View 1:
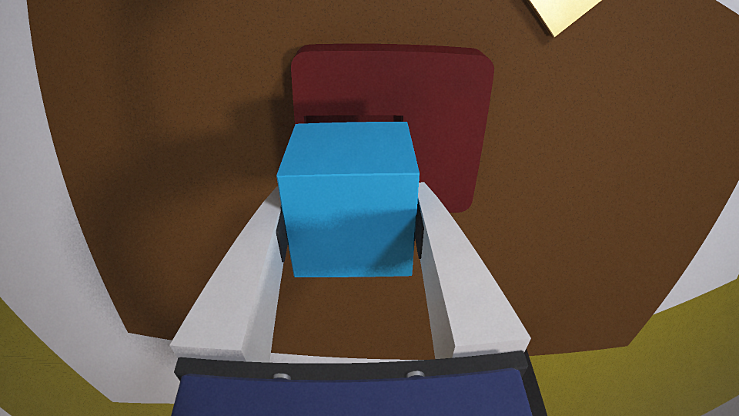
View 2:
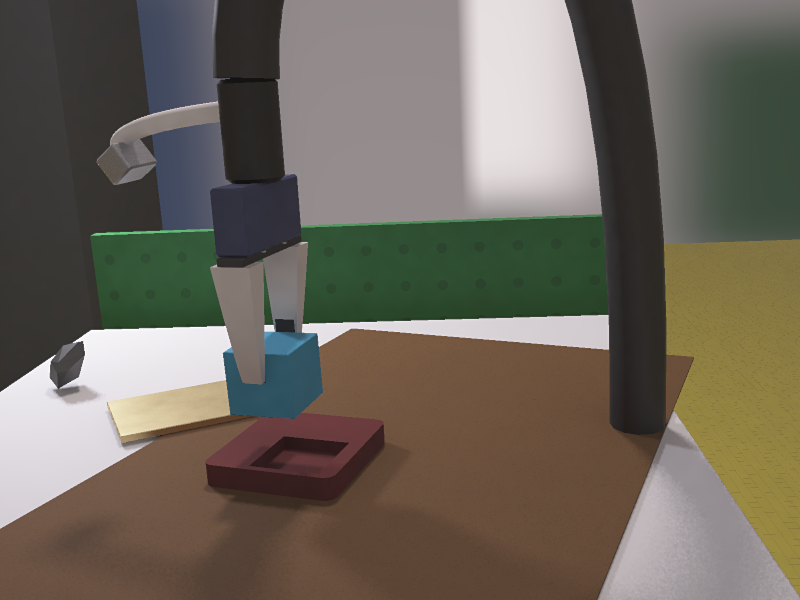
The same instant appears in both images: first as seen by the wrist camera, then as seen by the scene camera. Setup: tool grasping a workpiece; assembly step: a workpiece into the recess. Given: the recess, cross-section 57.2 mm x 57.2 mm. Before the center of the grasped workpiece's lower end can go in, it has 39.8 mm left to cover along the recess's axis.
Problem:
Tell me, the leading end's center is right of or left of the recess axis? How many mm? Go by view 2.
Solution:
left, 13.7 mm
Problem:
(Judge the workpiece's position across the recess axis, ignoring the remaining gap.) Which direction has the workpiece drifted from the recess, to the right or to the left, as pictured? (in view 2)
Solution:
It has drifted to the left.
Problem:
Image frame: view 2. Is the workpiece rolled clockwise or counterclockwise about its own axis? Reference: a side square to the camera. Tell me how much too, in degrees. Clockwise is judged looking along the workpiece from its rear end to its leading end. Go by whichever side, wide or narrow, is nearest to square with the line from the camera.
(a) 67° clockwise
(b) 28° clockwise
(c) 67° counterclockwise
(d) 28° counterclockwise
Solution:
b
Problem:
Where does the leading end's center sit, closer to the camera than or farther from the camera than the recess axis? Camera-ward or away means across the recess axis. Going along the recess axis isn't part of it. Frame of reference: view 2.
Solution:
farther
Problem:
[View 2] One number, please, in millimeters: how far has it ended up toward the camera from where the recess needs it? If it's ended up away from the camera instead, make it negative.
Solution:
-7.1 mm
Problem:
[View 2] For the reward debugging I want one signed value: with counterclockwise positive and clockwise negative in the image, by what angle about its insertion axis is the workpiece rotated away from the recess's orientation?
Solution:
2°
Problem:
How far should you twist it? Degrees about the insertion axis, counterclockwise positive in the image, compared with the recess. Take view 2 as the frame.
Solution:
-2
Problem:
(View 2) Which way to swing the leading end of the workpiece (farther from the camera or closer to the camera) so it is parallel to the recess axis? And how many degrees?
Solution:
closer, 1°
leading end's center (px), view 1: (352, 170)
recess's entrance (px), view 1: (353, 158)
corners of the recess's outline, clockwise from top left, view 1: (303, 115), (403, 115), (398, 197), (309, 197)
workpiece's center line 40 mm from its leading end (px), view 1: (350, 218)
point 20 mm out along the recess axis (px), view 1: (353, 175)
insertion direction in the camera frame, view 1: [-0.03, -0.59, 0.81]
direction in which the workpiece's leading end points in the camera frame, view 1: [-0.01, -0.58, 0.82]
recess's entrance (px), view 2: (300, 454)
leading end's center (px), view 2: (277, 403)
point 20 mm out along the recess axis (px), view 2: (298, 429)
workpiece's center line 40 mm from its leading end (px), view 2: (272, 353)
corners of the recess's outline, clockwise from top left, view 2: (248, 465), (283, 436), (349, 442), (318, 473)
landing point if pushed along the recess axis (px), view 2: (282, 452)
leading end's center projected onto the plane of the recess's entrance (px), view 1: (353, 135)
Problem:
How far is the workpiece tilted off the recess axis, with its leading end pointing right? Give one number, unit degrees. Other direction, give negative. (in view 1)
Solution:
1
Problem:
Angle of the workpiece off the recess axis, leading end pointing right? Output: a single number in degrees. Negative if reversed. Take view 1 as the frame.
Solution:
1
